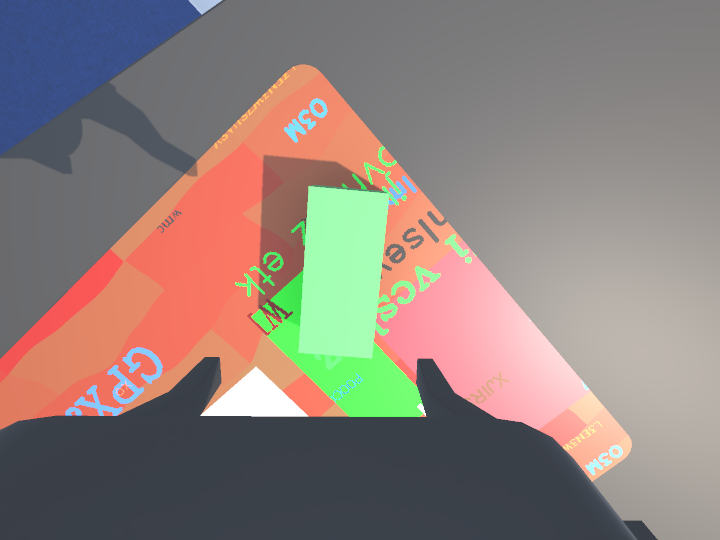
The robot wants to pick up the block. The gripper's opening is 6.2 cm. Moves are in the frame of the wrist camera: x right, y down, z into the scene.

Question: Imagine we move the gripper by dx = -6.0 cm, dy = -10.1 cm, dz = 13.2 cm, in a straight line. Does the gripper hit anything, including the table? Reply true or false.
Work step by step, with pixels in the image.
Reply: Path of the gripper's tip: (319, 370) to (246, 162)
Height above the table: 13.9 cm to -1.3 cm
After 12.0 cm, a finger hits the block at (326, 194).
Answer: true
